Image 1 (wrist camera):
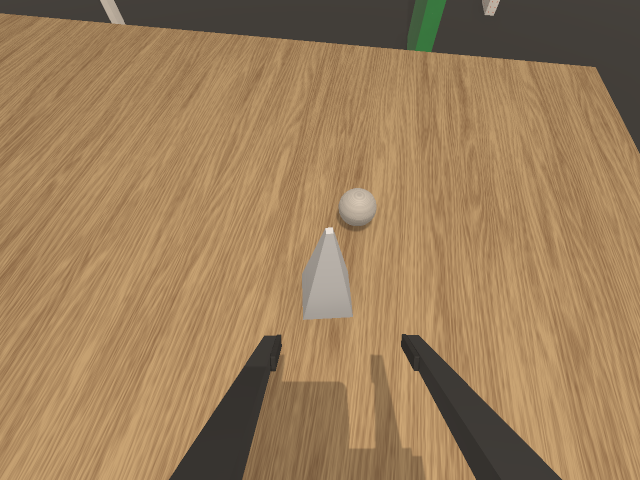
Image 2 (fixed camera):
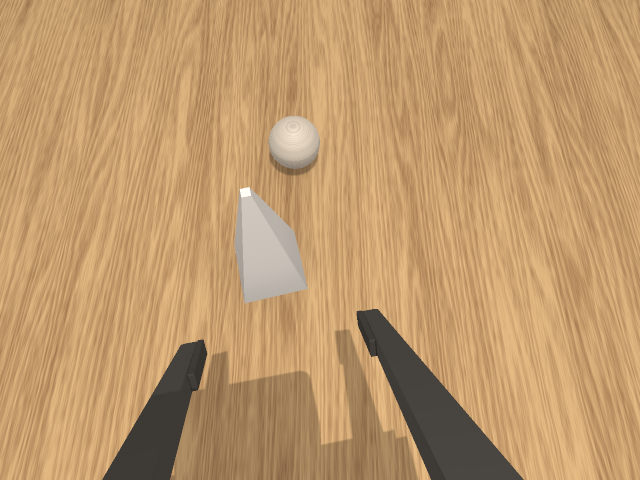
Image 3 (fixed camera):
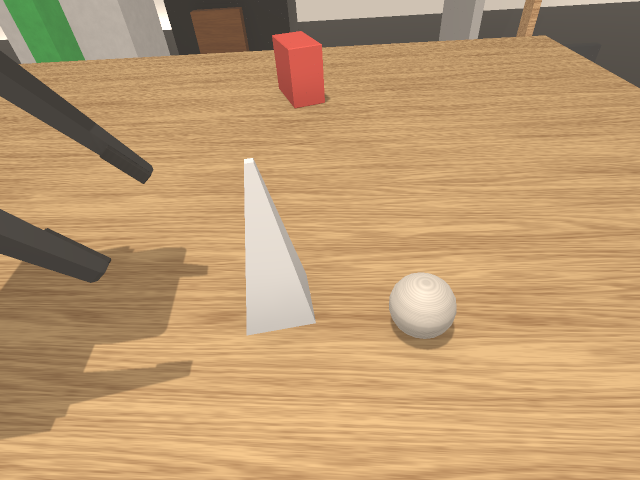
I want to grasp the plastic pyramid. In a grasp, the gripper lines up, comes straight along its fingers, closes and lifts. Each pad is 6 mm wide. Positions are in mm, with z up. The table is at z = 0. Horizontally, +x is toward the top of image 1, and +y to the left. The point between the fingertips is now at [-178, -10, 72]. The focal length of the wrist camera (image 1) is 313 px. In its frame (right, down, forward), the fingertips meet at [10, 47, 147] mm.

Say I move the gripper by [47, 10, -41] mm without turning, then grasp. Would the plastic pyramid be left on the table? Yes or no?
No
